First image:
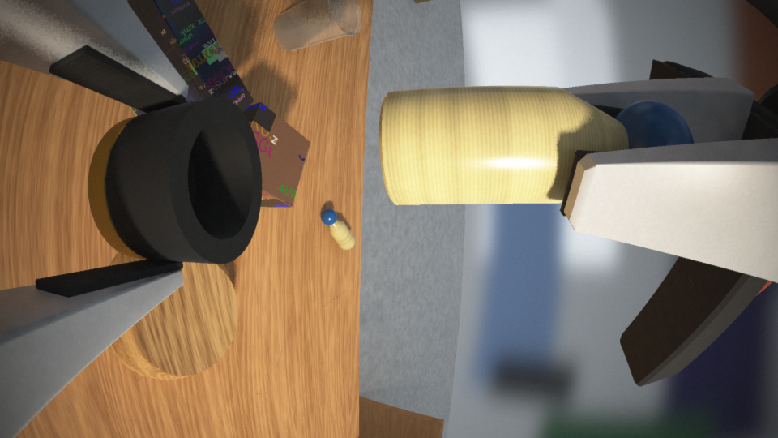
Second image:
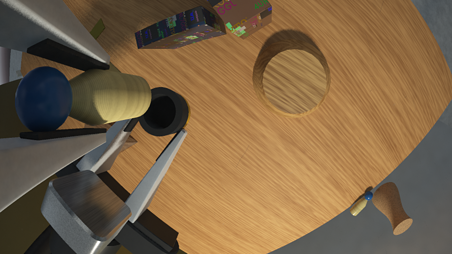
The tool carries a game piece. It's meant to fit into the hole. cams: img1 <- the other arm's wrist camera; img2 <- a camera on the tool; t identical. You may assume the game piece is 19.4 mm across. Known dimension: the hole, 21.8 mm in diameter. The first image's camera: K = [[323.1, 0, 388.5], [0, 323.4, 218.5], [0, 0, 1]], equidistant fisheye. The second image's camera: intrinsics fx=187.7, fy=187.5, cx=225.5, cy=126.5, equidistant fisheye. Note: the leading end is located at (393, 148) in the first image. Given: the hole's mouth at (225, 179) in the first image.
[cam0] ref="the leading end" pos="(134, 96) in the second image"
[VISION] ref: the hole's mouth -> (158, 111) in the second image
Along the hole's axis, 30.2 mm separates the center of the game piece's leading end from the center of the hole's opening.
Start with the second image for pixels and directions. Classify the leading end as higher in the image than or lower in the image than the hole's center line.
Higher
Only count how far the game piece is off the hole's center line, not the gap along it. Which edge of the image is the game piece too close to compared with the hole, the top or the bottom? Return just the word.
top
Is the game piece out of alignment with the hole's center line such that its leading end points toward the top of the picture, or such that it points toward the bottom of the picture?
Up
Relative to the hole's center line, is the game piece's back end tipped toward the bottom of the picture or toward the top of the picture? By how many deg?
Down, 7 degrees
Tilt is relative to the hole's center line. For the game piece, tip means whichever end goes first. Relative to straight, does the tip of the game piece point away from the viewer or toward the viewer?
toward
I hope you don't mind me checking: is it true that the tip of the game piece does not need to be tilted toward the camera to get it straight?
Yes
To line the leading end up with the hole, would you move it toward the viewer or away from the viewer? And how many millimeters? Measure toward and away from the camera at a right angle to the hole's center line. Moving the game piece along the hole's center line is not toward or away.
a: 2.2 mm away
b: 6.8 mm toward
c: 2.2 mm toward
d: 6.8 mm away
c
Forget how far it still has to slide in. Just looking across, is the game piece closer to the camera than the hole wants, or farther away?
farther away
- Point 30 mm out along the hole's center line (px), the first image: (390, 171)
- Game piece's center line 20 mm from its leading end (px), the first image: (511, 144)
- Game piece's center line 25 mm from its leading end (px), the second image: (96, 97)
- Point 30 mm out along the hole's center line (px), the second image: (135, 108)
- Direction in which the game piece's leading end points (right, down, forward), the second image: [0.10, -0.15, 0.98]
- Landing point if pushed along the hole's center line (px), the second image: (157, 102)
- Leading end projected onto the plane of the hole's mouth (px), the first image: (236, 158)
